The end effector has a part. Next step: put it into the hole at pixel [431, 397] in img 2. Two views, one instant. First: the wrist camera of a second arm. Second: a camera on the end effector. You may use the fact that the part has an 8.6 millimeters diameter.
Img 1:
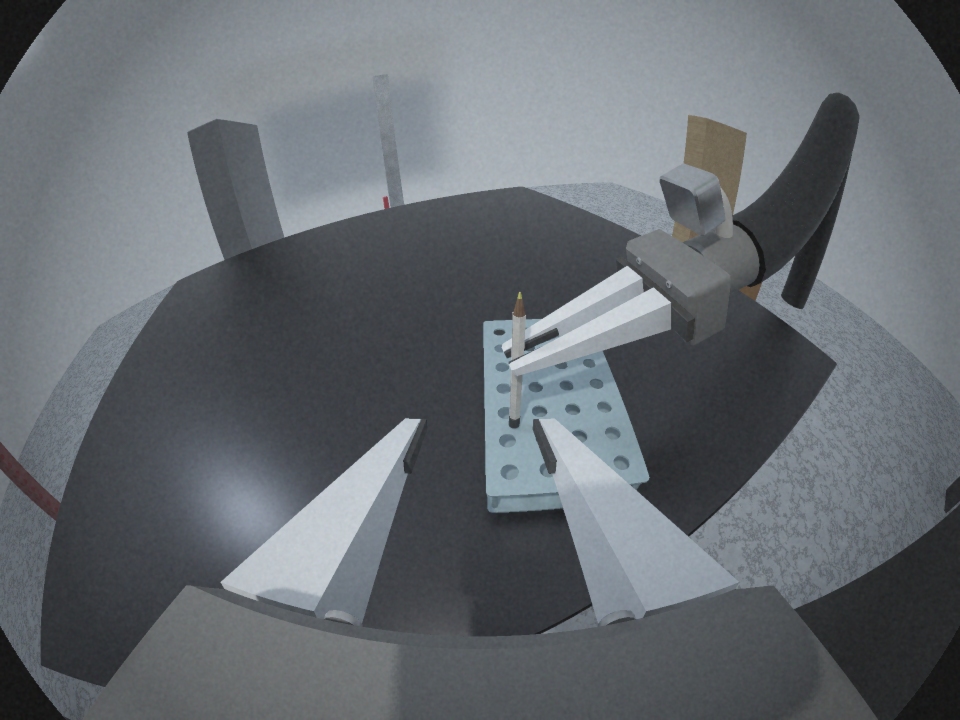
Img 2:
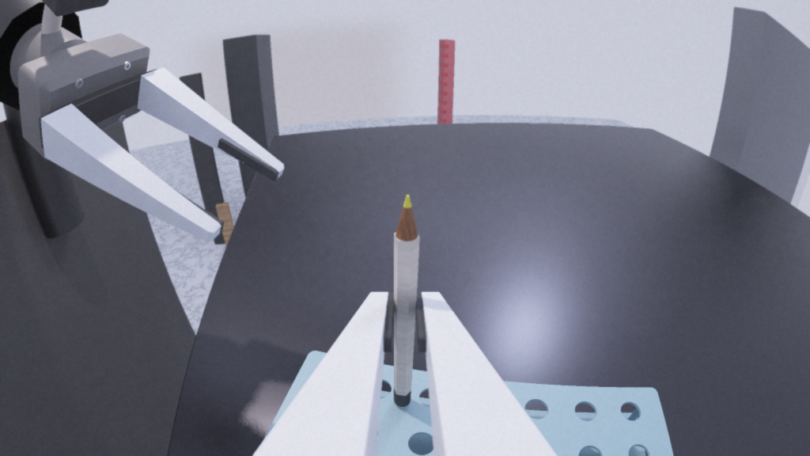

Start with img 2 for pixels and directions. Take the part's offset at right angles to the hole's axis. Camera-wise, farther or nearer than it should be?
Nearer

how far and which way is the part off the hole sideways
14.9 mm left

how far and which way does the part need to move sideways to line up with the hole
14.9 mm right
